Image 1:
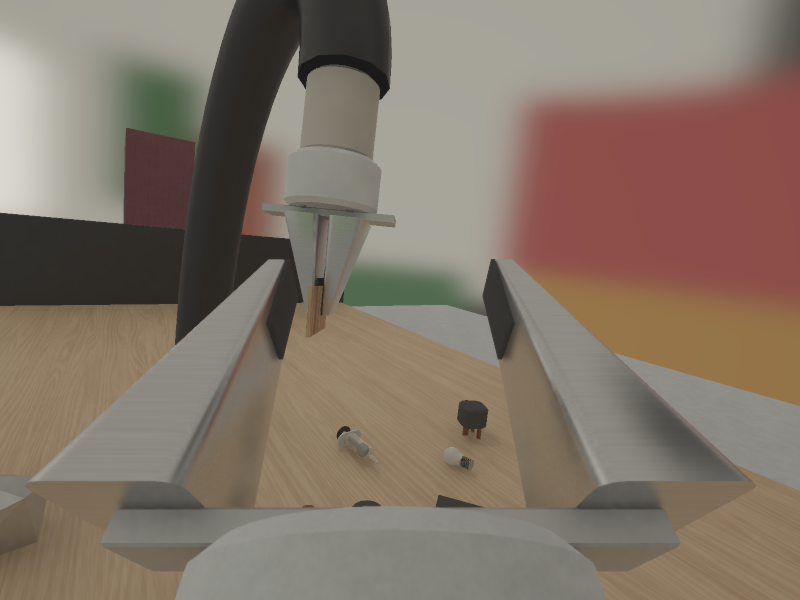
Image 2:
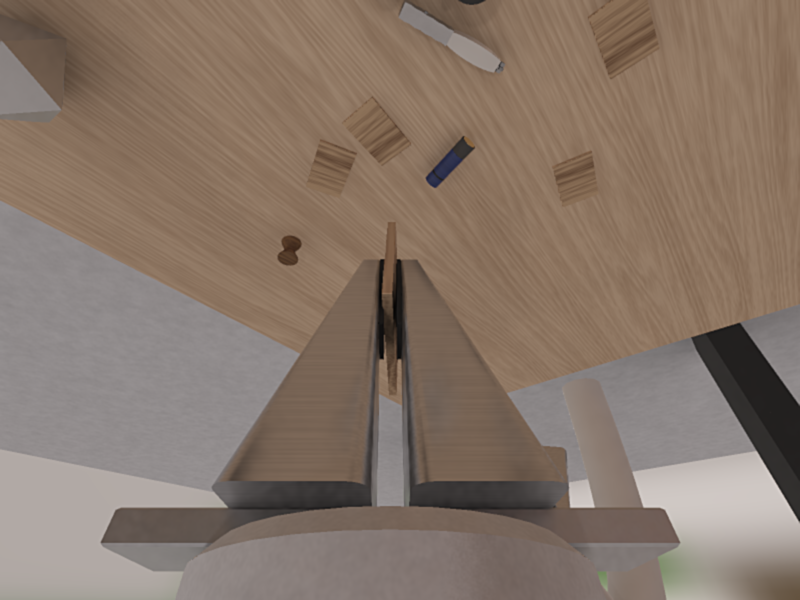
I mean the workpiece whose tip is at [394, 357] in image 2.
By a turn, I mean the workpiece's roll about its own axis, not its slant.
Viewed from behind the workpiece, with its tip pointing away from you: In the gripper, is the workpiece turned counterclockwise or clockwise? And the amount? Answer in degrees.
Clockwise, 2°

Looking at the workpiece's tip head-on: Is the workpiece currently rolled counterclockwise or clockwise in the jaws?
Counterclockwise

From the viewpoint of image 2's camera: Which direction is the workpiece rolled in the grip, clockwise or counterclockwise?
Clockwise
